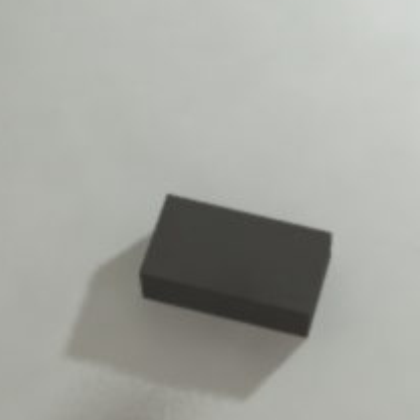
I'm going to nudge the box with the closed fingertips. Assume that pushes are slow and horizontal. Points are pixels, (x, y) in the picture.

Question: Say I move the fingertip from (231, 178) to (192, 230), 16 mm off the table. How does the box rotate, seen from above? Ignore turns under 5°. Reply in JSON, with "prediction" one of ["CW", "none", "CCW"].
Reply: {"prediction": "CCW"}
